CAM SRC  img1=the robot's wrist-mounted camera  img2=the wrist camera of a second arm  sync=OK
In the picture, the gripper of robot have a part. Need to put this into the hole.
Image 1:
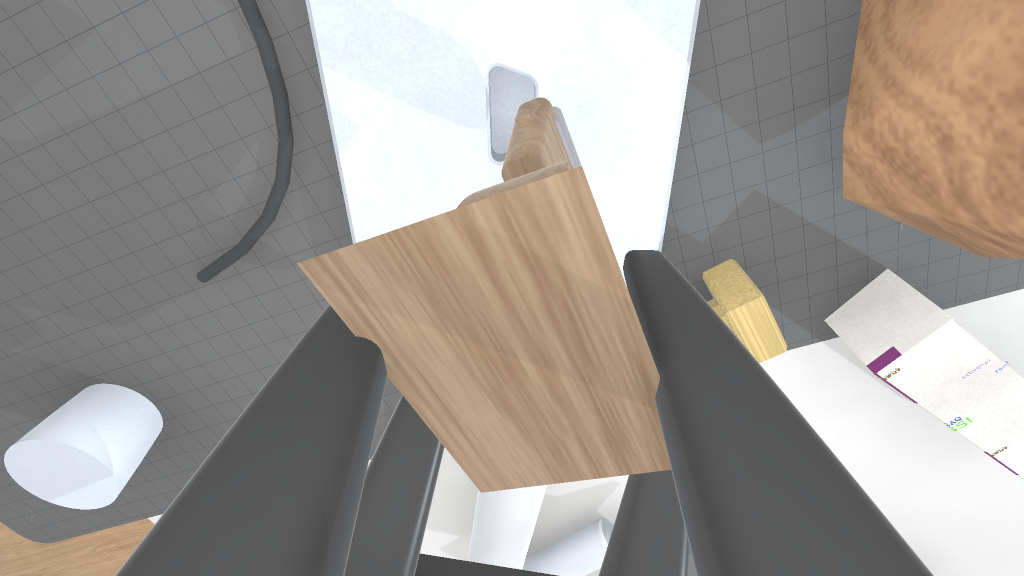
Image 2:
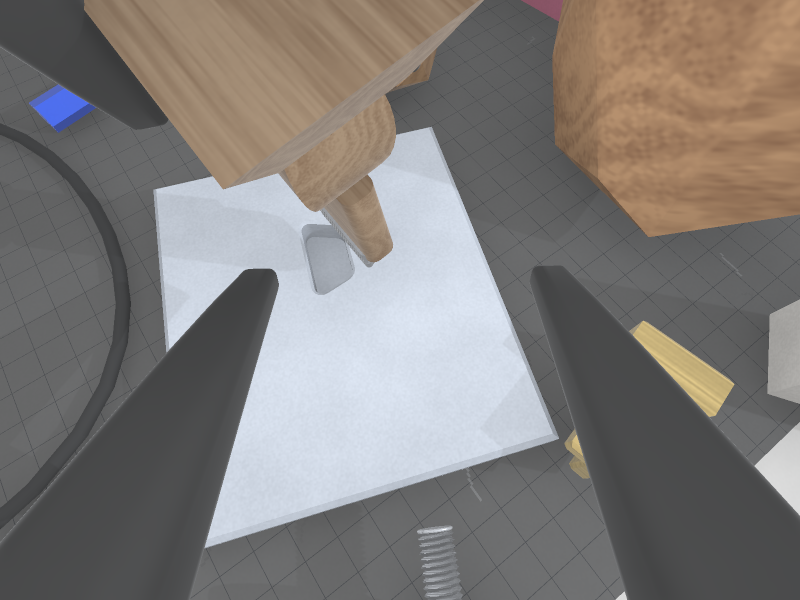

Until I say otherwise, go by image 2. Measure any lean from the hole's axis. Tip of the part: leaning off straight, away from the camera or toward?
Away

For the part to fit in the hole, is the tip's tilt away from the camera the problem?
Yes

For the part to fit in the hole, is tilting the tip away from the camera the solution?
No

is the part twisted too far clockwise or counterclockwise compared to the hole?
counterclockwise

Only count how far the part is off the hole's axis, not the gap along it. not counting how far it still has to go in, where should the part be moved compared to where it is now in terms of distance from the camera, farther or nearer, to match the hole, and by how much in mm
farther, 2.9 mm

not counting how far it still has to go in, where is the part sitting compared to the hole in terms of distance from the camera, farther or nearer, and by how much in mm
nearer, 2.9 mm

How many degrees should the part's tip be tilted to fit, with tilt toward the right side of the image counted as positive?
-7°

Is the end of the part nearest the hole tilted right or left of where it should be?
right

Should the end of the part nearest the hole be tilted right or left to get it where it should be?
left

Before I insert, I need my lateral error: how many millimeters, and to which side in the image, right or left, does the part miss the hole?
9.8 mm, right

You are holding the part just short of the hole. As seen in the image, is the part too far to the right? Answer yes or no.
Yes
